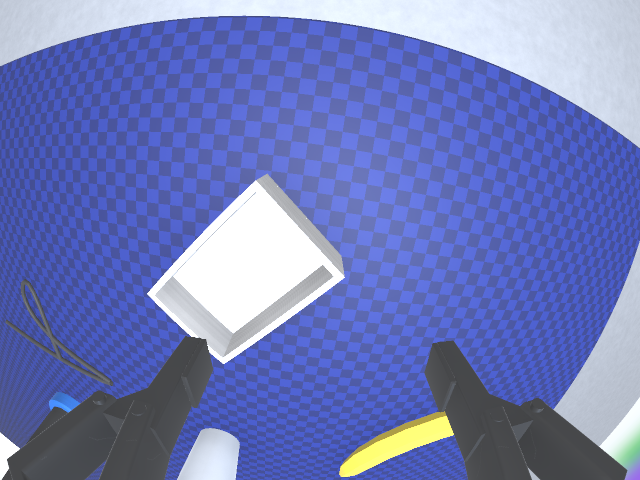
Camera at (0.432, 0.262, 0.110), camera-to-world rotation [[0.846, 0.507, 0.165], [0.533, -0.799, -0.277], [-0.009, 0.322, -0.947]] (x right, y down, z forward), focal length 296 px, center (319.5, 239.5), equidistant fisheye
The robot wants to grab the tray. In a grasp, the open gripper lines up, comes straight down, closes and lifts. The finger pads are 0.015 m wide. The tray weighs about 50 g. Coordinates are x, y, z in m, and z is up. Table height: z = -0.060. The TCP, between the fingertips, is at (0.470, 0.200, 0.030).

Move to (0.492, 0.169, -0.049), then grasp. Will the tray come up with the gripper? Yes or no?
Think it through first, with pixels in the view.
Open fingertips: (261, 321) and (385, 322)
Their height above the table: 0.011 m
Way in: a finger hits the tray at (255, 341).
Answer: No
